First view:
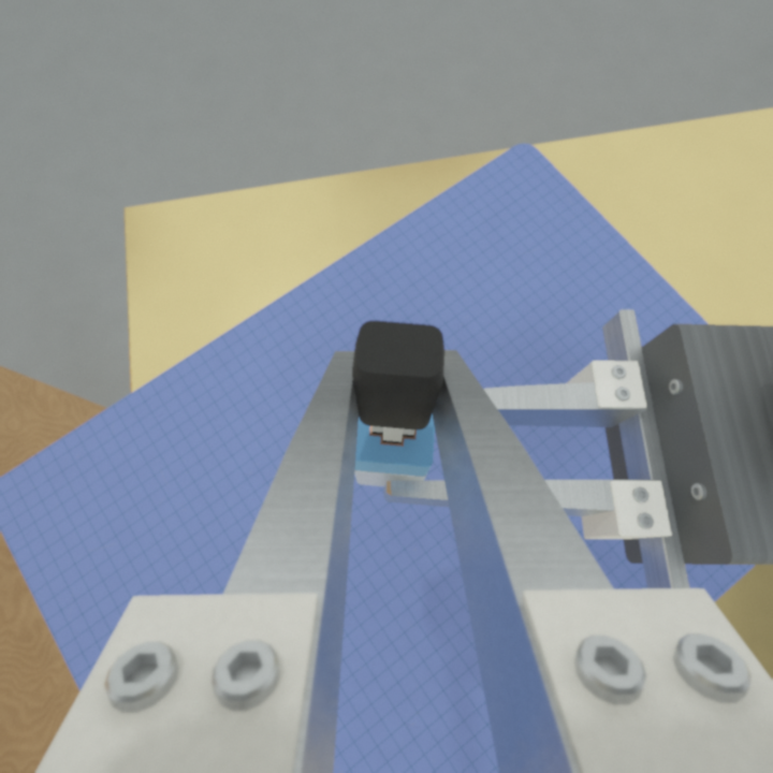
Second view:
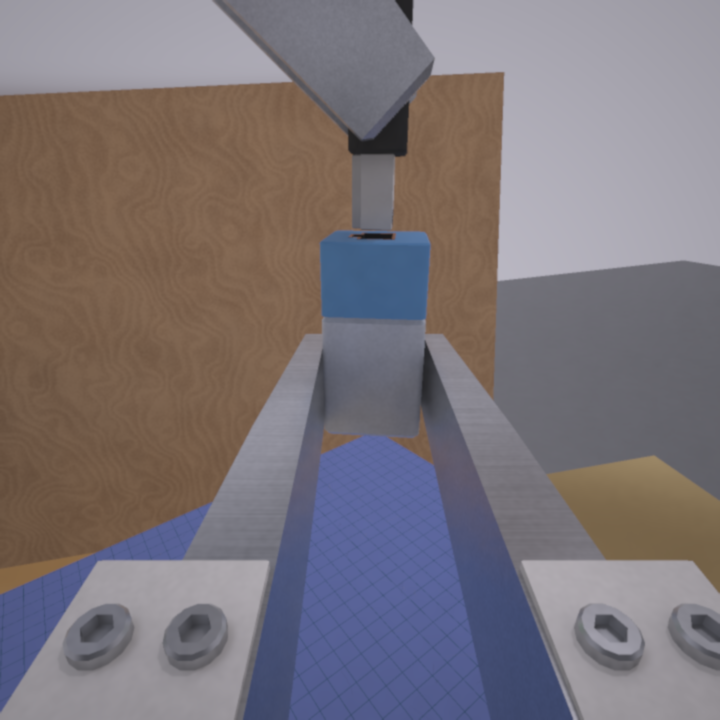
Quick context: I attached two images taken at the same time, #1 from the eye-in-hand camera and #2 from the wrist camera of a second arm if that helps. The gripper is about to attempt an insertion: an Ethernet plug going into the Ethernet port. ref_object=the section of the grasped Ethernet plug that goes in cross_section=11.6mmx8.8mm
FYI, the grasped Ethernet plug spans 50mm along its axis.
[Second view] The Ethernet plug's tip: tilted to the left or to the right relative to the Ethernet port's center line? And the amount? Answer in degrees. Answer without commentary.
0 degrees
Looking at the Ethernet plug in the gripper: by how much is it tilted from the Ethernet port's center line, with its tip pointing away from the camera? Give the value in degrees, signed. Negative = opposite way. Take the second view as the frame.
0
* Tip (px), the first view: (393, 422)
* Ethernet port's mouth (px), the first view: (393, 423)
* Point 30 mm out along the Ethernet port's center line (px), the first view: (396, 388)
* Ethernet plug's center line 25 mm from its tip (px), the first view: (396, 392)
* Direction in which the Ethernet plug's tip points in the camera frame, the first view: [-0.01, 0.34, 0.94]
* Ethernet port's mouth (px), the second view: (377, 236)
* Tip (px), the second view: (377, 227)
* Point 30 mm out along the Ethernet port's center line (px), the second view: (380, 83)
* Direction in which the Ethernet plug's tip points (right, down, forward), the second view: [-0.01, 0.93, 0.37]
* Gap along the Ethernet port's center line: 1.8 mm
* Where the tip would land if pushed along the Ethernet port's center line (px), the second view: (377, 236)
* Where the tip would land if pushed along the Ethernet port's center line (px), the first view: (393, 423)
